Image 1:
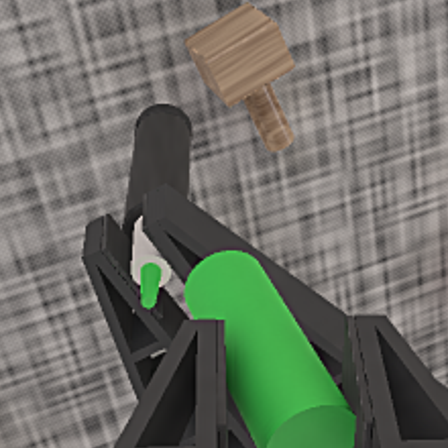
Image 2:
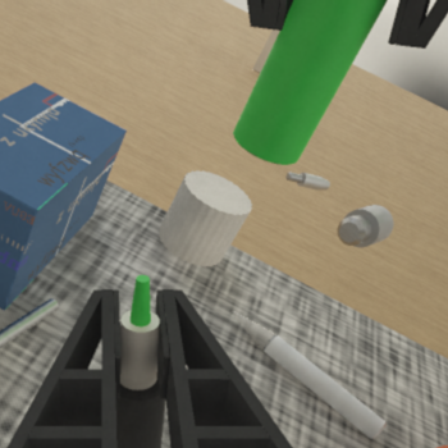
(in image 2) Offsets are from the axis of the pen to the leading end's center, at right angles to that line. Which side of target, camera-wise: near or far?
Far.
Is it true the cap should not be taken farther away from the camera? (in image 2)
Yes
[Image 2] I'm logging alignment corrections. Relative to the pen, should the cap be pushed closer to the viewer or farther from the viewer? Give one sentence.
It should be pushed closer to the viewer.
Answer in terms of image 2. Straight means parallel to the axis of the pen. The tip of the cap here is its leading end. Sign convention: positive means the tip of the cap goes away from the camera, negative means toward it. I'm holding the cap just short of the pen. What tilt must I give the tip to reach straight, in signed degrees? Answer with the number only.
-4
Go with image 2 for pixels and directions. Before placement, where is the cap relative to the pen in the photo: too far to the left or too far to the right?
It's too far to the right.
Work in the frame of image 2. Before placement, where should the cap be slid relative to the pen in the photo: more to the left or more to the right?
It should be slid more to the left.
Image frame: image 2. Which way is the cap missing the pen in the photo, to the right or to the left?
It's missing it to the right.
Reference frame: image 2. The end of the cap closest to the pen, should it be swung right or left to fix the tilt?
It should be swung right.
